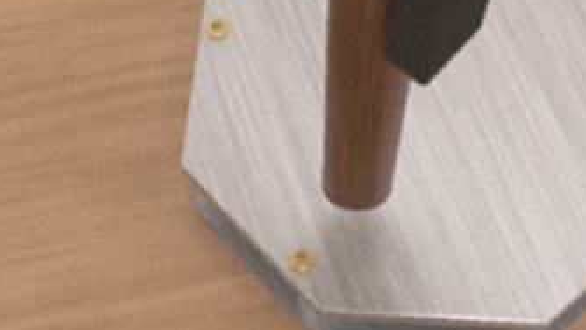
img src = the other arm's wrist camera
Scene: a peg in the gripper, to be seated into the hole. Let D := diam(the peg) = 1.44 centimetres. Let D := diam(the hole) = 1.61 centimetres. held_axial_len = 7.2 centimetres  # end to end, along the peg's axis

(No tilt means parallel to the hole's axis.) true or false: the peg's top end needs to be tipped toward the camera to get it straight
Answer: false
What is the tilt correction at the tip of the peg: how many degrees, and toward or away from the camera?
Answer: 6° toward the camera
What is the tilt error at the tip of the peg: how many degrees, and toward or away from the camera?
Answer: 6° away from the camera
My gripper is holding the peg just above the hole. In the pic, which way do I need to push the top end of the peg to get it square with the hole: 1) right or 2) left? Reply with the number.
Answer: 2
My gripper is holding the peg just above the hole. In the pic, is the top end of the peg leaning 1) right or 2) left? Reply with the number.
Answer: 1
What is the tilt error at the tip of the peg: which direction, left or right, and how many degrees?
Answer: Left, 4°
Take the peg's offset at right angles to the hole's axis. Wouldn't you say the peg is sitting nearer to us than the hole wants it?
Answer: Yes
